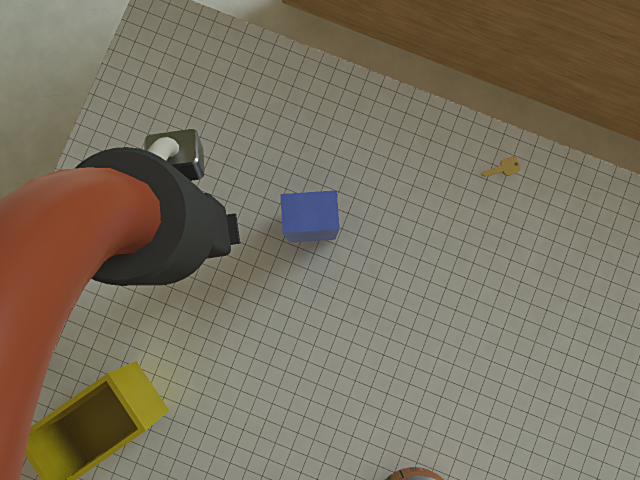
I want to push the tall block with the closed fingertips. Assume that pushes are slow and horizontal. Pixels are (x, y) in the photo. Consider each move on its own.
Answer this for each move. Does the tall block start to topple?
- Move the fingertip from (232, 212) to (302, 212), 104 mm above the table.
Yes.
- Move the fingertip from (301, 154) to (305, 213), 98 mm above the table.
Yes.
